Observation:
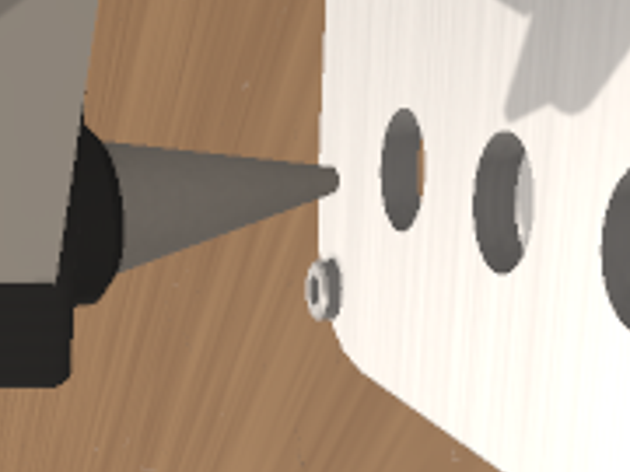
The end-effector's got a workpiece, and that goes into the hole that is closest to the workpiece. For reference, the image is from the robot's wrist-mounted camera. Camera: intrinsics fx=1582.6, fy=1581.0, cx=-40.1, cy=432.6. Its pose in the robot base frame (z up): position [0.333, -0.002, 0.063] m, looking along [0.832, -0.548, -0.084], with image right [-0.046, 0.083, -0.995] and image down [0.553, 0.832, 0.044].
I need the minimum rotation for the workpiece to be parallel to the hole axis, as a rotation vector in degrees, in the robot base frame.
[11, 5, 0]
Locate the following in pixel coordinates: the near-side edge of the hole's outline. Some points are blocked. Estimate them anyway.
[534, 202]
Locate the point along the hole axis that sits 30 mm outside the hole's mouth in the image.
[33, 218]
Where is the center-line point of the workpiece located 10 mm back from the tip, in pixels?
[189, 197]
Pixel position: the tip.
[332, 179]
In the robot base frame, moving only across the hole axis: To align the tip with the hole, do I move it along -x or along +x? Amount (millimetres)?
0.2 mm -x
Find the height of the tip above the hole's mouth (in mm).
10.4
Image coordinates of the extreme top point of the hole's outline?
[503, 130]
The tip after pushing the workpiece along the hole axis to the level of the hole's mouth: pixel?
[490, 174]
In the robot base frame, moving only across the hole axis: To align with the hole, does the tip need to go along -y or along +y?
+y
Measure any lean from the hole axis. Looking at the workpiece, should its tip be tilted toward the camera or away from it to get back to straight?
toward
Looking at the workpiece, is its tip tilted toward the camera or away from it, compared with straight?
away
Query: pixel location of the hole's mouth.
[502, 202]
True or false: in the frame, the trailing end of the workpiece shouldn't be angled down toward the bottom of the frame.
True
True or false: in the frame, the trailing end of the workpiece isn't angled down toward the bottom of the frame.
False
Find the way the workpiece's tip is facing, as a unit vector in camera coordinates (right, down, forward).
[0.95, -0.15, 0.26]
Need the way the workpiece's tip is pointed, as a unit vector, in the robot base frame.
[0.09, -0.19, -0.98]
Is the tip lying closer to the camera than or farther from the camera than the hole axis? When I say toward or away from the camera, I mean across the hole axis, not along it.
Farther
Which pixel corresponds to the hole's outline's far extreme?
[473, 203]
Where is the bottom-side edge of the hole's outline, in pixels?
[501, 274]
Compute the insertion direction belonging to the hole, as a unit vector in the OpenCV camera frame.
[1.00, -0.04, 0.08]
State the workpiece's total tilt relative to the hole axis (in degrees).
12
